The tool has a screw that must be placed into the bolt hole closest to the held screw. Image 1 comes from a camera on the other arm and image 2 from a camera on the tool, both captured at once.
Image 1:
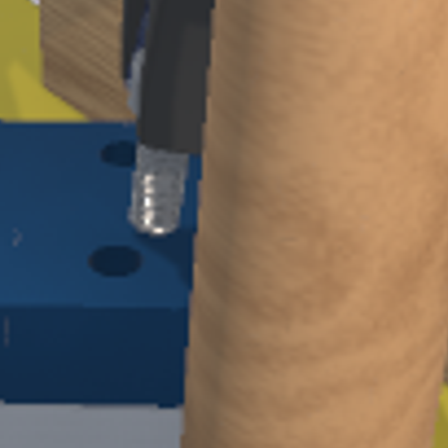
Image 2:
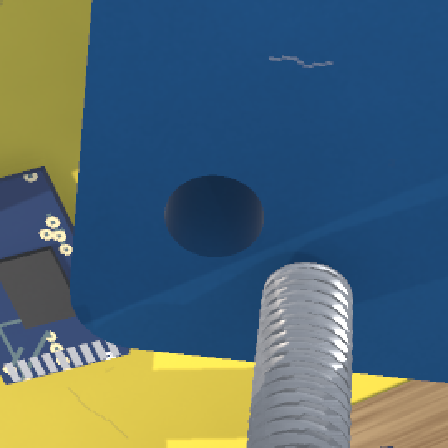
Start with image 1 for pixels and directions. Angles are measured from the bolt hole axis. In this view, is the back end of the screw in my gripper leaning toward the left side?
No

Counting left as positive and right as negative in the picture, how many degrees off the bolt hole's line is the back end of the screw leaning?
-6°

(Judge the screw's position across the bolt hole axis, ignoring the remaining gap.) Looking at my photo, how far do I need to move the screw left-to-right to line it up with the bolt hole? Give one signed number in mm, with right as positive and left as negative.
-7.4 mm

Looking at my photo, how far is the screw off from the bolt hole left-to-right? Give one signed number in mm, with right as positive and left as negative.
+7.4 mm

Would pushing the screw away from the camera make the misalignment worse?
Yes

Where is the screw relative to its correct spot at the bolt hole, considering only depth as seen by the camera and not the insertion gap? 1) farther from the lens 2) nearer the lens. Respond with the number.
1

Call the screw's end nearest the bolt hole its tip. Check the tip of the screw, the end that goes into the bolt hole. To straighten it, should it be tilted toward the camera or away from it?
Toward the camera

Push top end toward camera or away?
away

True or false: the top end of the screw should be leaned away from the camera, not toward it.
True
